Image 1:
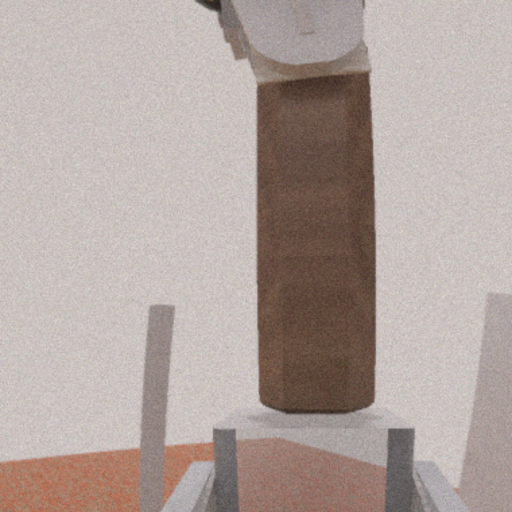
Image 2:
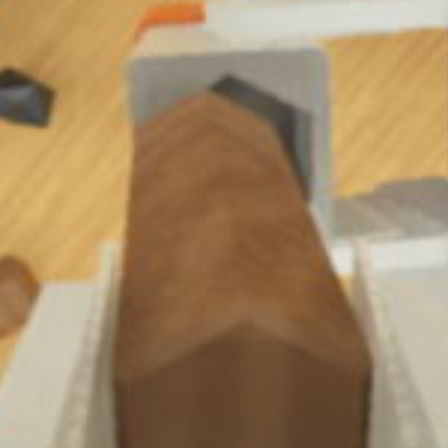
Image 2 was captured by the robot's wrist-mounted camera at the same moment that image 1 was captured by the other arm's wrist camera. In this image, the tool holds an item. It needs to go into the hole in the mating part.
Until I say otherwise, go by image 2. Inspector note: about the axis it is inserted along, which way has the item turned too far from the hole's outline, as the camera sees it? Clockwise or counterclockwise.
clockwise
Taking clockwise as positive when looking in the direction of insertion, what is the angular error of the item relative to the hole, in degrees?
3°
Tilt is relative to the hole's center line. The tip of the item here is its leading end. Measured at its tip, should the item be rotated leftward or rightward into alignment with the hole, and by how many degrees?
Rightward, 3°
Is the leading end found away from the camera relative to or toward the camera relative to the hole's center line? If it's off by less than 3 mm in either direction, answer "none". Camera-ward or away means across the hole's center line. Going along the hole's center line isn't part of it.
none
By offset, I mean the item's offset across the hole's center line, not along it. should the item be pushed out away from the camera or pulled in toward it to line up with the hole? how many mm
pushed out away from the camera, 0.7 mm
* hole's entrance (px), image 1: [313, 416]
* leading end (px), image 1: [316, 406]
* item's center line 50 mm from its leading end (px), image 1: [315, 178]
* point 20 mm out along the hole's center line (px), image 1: [312, 318]
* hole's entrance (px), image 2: [233, 161]
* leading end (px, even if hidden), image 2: [203, 160]
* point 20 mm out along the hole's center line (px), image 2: [235, 198]
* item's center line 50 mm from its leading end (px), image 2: [220, 274]
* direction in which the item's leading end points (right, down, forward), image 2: [-0.02, -0.41, 0.91]
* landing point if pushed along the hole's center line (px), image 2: [203, 157]
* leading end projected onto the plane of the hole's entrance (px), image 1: [316, 413]
